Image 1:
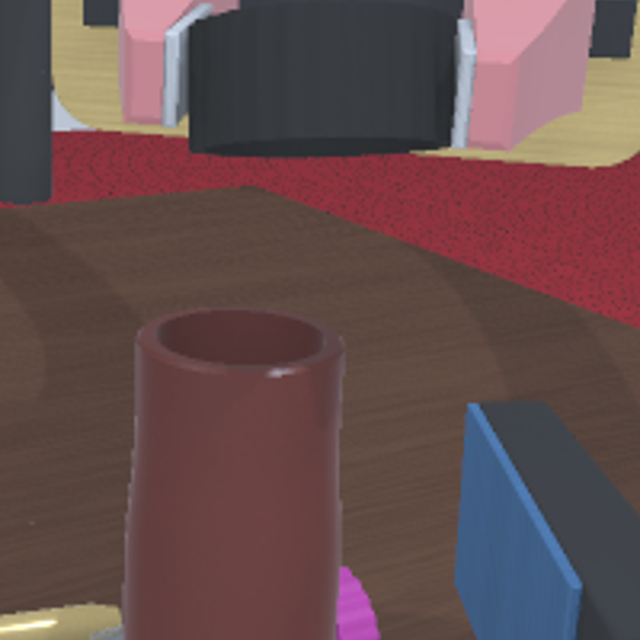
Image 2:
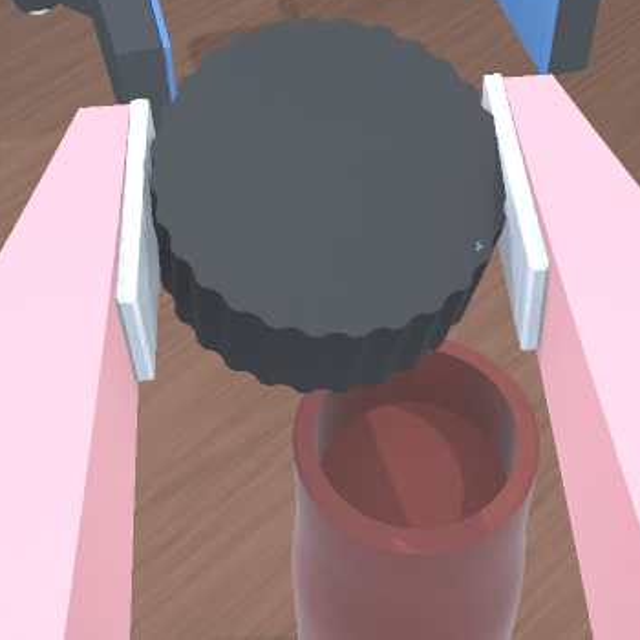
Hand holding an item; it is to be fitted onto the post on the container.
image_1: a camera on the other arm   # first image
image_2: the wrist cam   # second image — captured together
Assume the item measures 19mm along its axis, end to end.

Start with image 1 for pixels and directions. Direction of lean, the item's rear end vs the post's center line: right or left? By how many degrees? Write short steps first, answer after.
Bottom at (321, 148)
10 mm back along its center line: (320, 83)
If it were straight, that would be at (324, 83)
The difference has a component of 3.8 px left
At about 6.58 px/mm, that's 3.8 / 6.58 = 0.6 mm
Its rear end leans asin(0.6 / 10) = 3° that way, so its bottom points right
=> left, 3°

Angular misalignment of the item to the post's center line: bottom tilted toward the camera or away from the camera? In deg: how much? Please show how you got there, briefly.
If it were straight, the item would be seen about 80° from end-on
It's seen about 94° from end-on
Its rear end leans 94 - 80 = 14° away from the camera, so its bottom points toward the camera
=> toward, 14°

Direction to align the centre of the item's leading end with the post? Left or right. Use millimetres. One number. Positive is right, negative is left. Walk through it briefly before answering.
Bottom at (321, 148), post at (240, 336)
Gap along the axis ≈ 34.5 mm
Pushed straight on, it lands at (309, 359)
Its miss has a component of 70.2 px right
Scale that way ≈ 6.09 px/mm
Offset = 70.2 / 6.09 = 11.5 mm
=> -11.5

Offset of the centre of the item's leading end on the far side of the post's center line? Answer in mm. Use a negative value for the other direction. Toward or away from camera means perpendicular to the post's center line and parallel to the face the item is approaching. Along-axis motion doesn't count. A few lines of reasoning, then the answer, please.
Image 1: bottom at (321, 148), post at (240, 336)
Image 2: bottom at (319, 236), post at (415, 433)
Let g be the gap along the axis, d the offset away from image 1's camera, and s the offset to the right in image 1
s ≈ 11.5 mm
In image 1 it looks 29.4 mm out along the axis: 0.95 g + 0.32 d - 0.01 s = 29.4
In image 2 it looks 23.1 mm out along the axis: 0.51 g - 0.83 d - 0.23 s = 23.1
Solving: g = 34.4 mm, d = -9.9 mm
=> -9.9
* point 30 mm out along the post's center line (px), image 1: (247, 161)
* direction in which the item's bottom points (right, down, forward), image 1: [0.01, 1.00, 0.00]
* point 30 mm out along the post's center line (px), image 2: (424, 308)
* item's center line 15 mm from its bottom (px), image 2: (329, 181)
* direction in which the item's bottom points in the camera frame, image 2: [-0.10, 0.49, 0.87]
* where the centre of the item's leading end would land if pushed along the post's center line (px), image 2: (324, 385)

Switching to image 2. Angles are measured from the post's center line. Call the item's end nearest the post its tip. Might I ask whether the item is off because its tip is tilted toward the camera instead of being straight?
No

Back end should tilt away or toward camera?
away

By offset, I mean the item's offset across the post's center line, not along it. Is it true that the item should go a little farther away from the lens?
No

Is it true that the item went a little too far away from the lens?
Yes

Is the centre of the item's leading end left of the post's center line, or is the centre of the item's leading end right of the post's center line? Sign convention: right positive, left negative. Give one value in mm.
-13.3

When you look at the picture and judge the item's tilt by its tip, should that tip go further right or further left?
The tip should go further right.

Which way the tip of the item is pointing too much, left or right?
It points too much to the left.
